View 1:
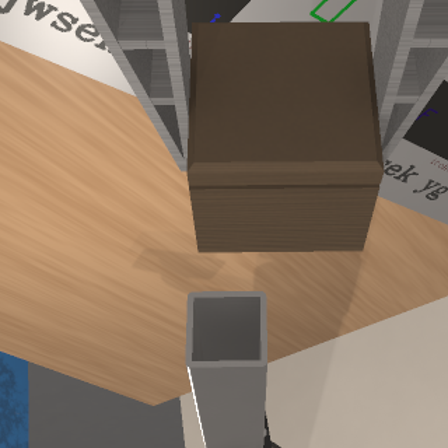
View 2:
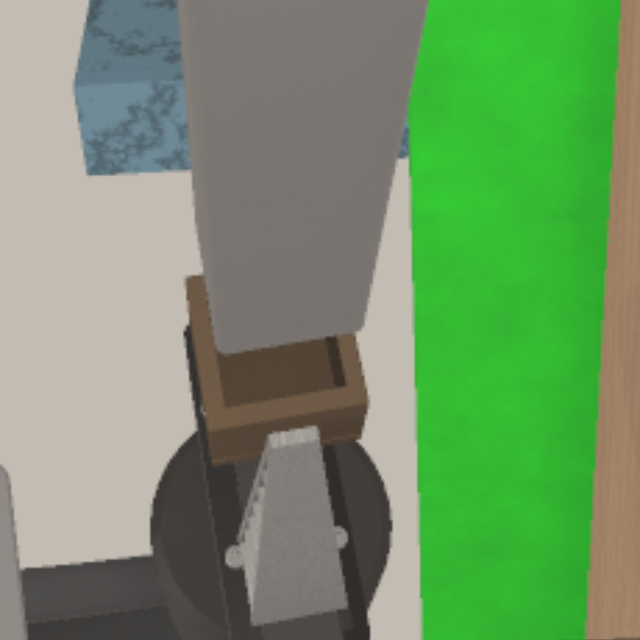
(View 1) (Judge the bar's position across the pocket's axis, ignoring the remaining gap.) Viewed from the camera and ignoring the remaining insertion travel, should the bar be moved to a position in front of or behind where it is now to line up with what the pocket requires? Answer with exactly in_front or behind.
behind
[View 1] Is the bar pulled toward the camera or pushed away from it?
pulled
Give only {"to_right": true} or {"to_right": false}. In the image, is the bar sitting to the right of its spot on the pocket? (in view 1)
{"to_right": false}
